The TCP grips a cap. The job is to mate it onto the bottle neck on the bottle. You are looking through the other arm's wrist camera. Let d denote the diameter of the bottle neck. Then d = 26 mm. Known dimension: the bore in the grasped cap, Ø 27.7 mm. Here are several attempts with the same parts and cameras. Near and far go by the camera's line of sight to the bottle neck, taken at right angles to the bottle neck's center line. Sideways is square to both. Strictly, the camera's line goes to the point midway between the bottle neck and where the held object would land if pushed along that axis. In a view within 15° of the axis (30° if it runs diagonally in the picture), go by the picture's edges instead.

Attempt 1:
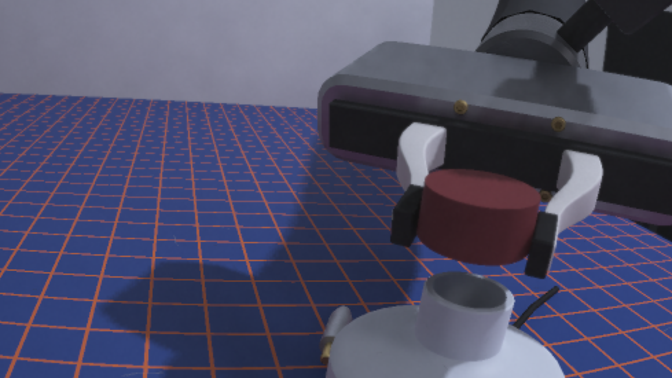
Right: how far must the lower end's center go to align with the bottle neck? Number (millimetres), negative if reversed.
2.0
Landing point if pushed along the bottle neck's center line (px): (462, 290)
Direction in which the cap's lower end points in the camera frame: [-0.05, 0.97, 0.25]

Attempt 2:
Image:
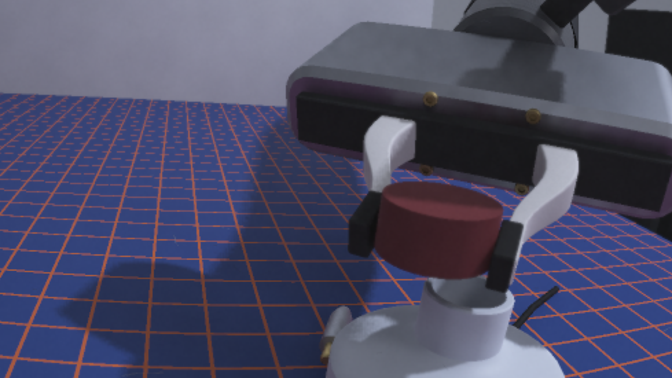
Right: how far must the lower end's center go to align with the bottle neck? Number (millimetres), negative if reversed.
11.7
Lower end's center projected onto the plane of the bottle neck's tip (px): (424, 295)
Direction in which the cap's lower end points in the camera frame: [-0.08, 0.97, 0.21]

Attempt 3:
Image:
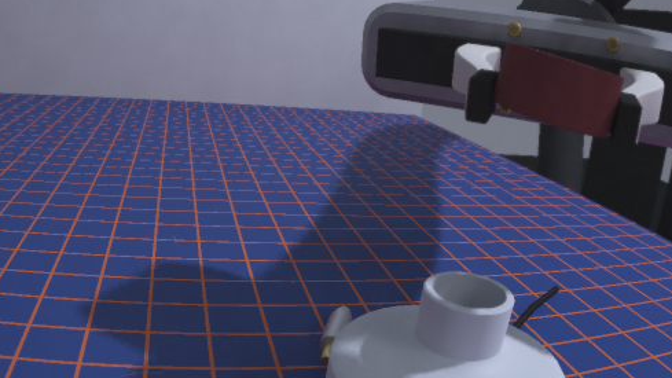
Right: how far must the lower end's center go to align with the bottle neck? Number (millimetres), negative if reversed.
-12.1
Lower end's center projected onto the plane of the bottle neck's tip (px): (511, 301)
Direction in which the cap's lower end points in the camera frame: [-0.19, 0.94, 0.28]

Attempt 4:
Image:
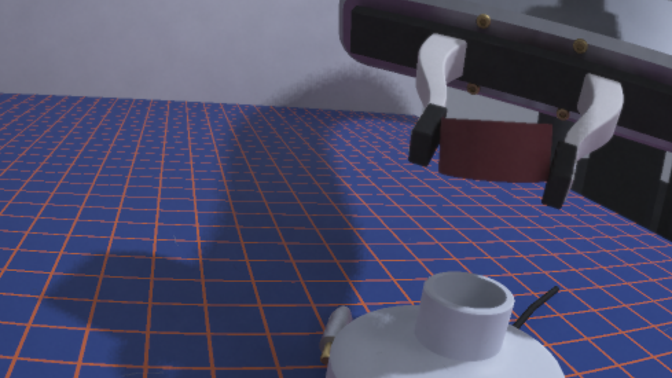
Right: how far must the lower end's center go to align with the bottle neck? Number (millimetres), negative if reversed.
-0.1
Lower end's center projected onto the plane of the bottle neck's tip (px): (472, 279)
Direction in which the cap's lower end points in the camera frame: [-0.04, 1.00, 0.06]

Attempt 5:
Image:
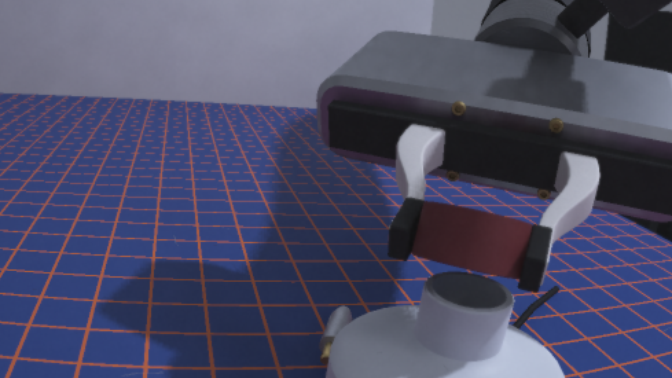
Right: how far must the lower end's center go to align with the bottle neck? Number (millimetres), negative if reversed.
2.6
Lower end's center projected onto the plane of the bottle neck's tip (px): (460, 288)
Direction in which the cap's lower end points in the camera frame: [-0.25, 0.97, -0.09]

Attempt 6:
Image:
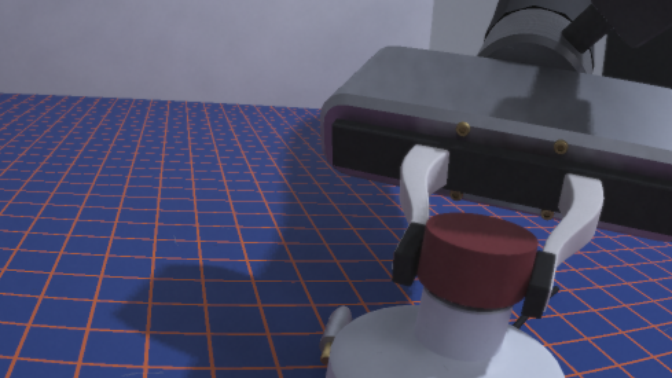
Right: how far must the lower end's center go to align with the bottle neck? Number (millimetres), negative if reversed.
0.0
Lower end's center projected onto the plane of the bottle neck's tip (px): (469, 290)
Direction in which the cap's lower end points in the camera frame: [-0.08, 0.97, 0.21]

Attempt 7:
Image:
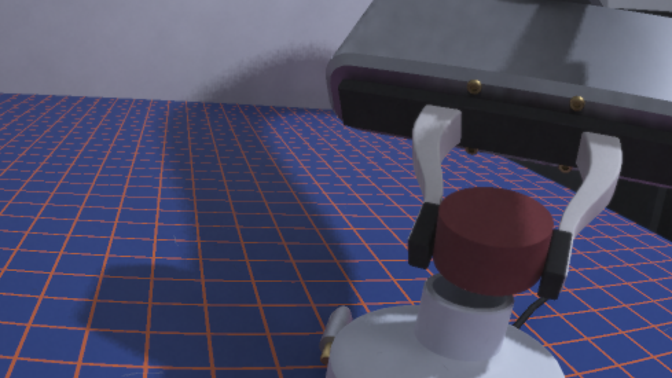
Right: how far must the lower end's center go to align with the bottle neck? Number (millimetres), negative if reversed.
-3.1
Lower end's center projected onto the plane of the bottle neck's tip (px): (481, 289)
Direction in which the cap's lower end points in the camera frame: [0.04, 0.92, 0.39]

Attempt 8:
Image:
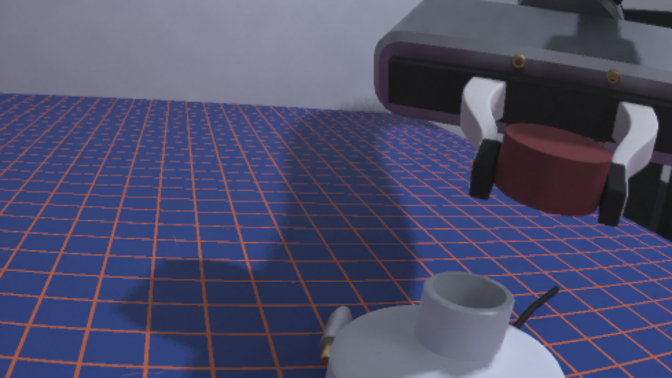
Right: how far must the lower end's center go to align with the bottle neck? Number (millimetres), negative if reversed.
-15.0
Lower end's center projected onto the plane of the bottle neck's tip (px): (524, 285)
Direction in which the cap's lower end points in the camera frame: [-0.09, 0.94, 0.33]
